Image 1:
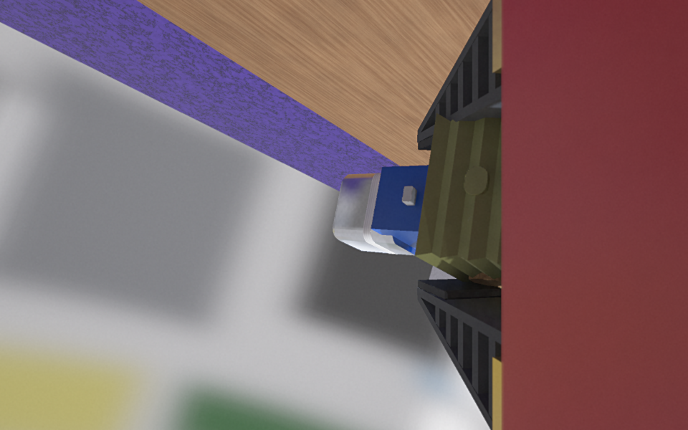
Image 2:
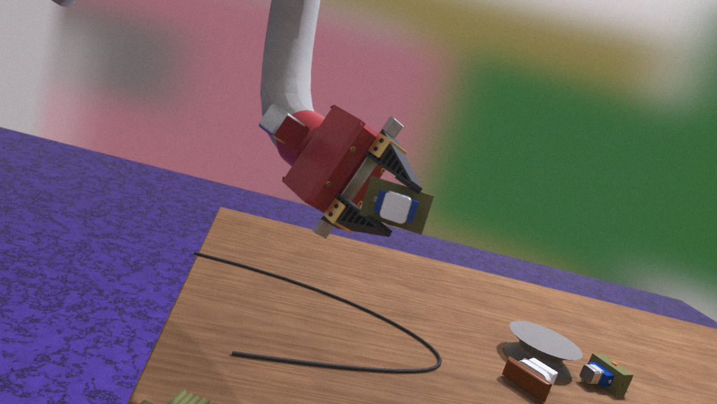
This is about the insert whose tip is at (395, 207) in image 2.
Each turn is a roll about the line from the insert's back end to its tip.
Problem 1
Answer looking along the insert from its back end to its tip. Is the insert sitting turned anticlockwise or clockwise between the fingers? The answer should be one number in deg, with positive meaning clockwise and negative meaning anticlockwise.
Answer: 17
